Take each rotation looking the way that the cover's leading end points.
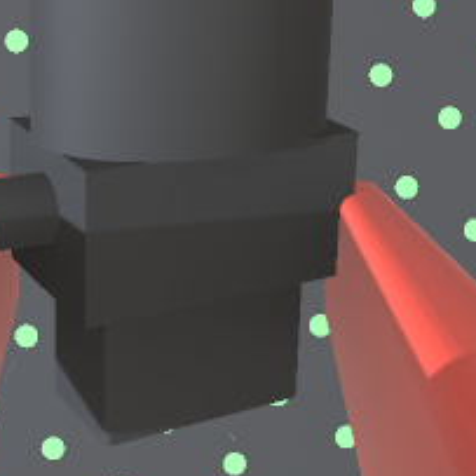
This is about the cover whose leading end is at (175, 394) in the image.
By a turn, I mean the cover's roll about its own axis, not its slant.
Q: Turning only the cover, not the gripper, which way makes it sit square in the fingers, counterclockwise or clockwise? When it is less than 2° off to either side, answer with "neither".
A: clockwise
